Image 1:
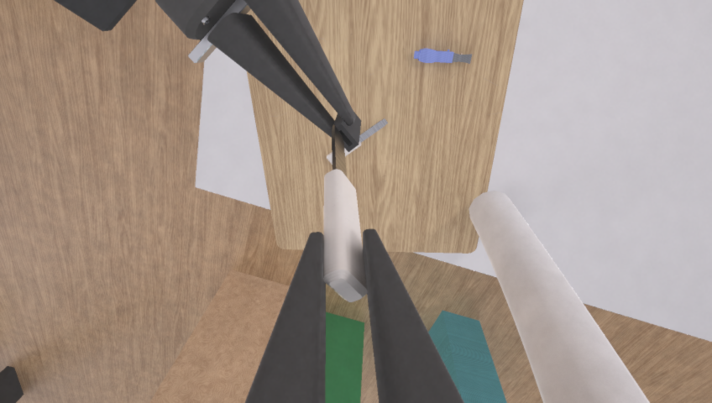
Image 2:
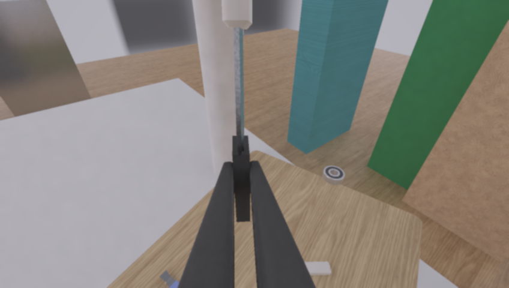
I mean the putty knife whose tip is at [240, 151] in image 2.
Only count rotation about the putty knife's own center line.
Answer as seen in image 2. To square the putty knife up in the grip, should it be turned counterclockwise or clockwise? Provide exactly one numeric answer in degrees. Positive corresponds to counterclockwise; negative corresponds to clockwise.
-29
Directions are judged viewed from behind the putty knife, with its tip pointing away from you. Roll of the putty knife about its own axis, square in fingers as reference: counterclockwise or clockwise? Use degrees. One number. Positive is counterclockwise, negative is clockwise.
29
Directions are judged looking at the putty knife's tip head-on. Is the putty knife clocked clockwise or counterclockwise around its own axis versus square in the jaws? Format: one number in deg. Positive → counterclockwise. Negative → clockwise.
-29
